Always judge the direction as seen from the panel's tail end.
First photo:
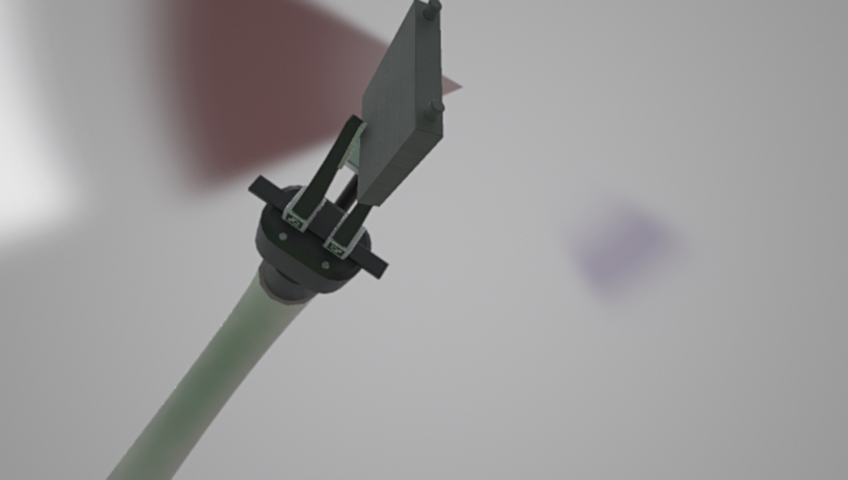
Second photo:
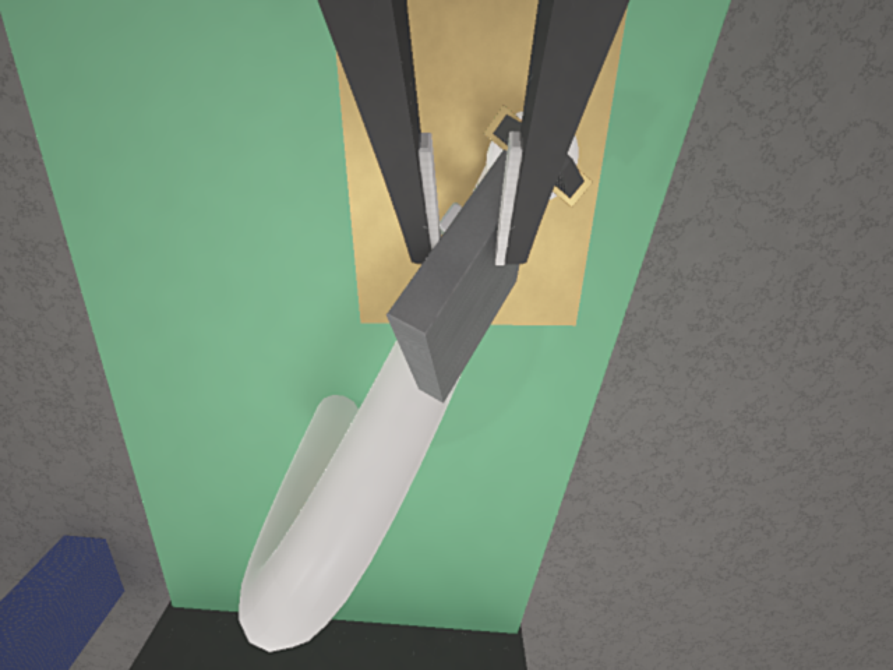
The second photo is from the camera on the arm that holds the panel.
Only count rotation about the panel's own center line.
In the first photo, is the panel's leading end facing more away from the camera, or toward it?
toward
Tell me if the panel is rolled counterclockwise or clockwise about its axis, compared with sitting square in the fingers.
clockwise
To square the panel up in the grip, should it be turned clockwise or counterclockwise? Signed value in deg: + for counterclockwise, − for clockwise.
29
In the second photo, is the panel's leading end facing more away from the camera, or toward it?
away
